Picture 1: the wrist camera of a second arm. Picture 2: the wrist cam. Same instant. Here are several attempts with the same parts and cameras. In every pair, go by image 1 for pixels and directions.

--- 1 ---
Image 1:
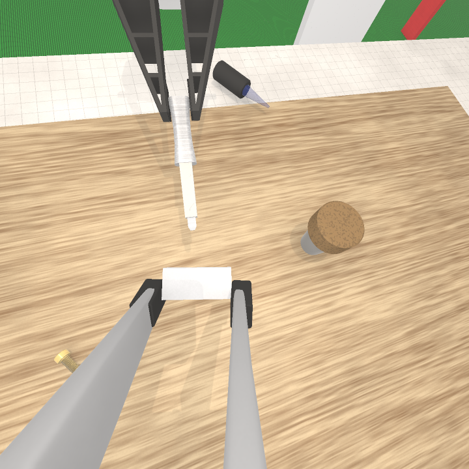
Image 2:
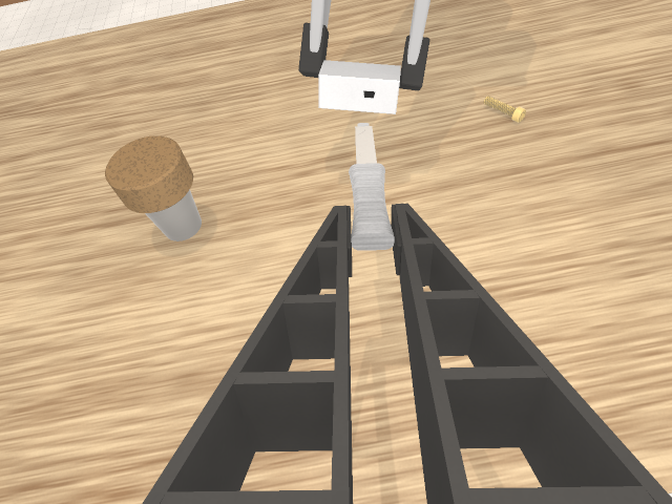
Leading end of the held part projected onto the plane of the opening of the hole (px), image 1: [192, 267]
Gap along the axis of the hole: 20.9 mm

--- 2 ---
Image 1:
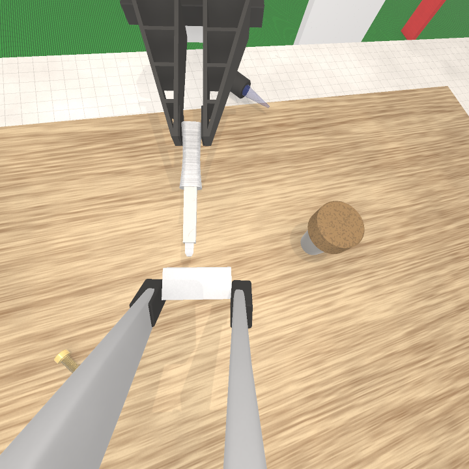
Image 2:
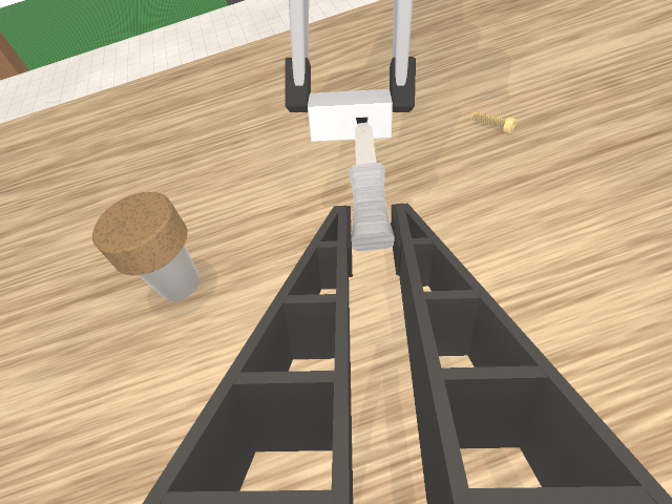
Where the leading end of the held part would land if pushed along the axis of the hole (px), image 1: [189, 267]
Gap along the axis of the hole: 6.0 mm

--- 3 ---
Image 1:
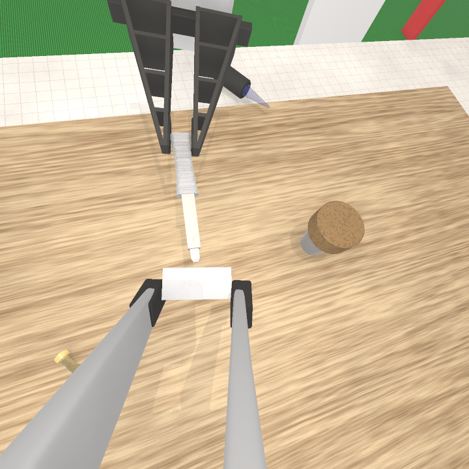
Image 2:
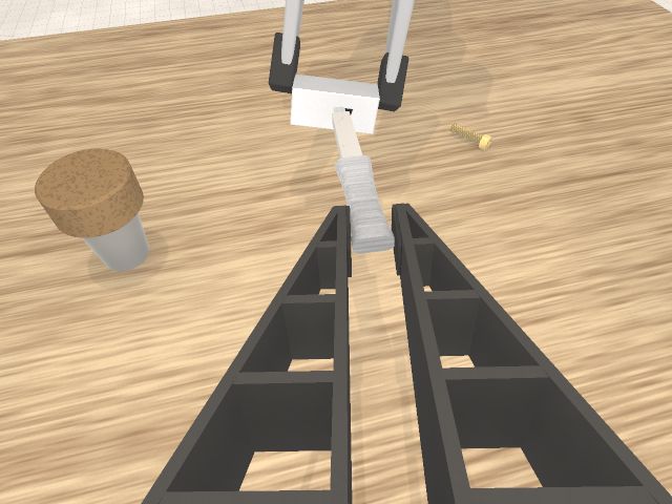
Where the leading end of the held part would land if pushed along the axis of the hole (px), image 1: [195, 267]
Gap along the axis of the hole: 2.8 mm
